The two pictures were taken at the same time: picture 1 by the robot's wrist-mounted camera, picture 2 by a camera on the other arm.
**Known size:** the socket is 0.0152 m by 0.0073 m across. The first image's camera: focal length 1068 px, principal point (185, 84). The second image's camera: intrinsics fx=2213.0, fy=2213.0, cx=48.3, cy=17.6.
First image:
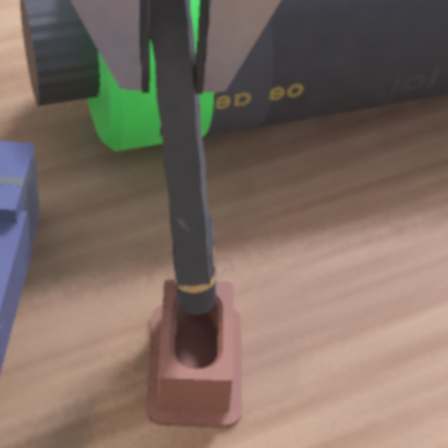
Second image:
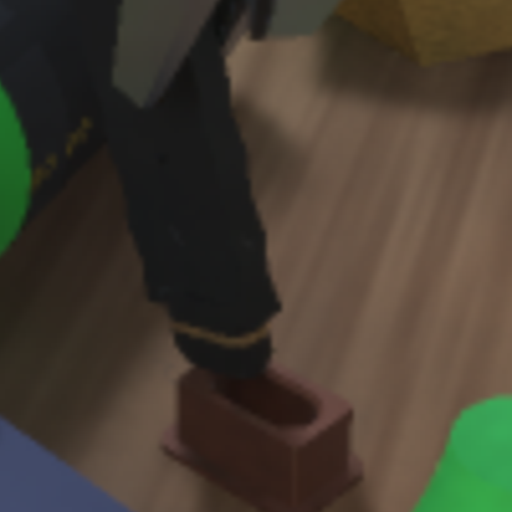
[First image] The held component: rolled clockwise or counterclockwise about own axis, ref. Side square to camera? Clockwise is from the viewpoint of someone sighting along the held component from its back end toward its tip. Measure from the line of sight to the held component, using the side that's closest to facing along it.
Clockwise
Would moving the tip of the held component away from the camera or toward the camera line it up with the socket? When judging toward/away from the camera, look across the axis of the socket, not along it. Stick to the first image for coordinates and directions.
Toward
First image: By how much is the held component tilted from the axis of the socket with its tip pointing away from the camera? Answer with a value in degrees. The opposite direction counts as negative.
-12
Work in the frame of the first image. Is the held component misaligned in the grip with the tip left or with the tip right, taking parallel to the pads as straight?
Right
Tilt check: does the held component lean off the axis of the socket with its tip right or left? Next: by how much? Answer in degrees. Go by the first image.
7° right
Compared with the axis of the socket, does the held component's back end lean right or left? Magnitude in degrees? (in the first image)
7° left
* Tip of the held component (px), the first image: (197, 290)
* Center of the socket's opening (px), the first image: (197, 327)
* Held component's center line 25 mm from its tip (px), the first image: (185, 165)
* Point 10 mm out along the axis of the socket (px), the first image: (199, 289)
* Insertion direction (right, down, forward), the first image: [-0.03, 0.76, 0.65]
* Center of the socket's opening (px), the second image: (264, 392)
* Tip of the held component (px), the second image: (227, 360)
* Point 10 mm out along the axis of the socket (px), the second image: (268, 328)
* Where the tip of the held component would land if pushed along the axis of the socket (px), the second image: (226, 371)
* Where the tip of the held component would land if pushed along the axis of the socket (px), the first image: (197, 297)
